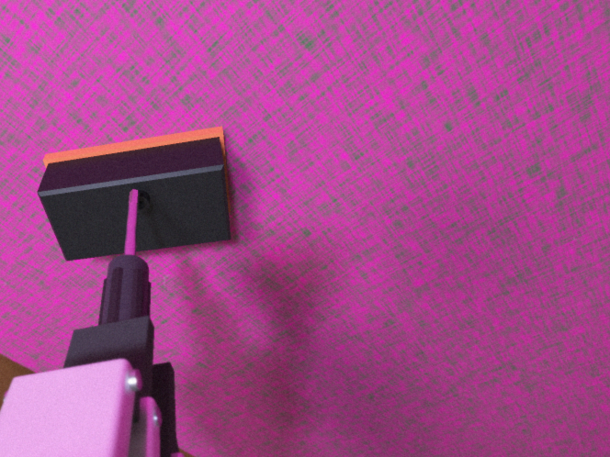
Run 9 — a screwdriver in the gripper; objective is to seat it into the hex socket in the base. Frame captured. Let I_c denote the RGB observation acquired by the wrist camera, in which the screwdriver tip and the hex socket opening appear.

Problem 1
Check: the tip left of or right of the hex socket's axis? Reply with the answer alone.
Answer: left
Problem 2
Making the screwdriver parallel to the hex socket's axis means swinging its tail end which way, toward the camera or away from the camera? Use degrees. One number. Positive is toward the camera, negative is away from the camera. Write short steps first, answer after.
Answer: If it were straight, the screwdriver would be seen about 33° from end-on
It's seen about 34° from end-on
Its tail end leans 34 - 33 = 1° away from the camera, so its tip points toward the camera
Answer: 1
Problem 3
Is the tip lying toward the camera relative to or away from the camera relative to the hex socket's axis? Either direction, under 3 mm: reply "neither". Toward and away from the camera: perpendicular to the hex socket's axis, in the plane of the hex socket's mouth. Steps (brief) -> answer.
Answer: Tip at [134, 192], hex socket at [139, 204]
Gap along the axis ≈ 3.1 mm
Pushed straight in, it lands at [135, 189]
Its miss has a component of 15.3 px toward the camera
Scale that way ≈ 1.87 px/mm
Offset = 15.3 / 1.87 = 8.2 mm
Answer: toward
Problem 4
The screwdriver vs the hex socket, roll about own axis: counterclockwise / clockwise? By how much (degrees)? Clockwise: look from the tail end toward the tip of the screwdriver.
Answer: Unclear from this view: somewhere between 9° clockwise and 20° counterclockwise. A closer look or another angle would help.
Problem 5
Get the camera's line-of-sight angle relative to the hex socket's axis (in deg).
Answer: 34
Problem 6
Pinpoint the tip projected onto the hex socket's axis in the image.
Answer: [139, 208]
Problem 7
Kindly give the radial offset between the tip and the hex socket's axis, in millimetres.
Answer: 8.6
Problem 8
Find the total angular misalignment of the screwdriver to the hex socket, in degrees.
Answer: 2
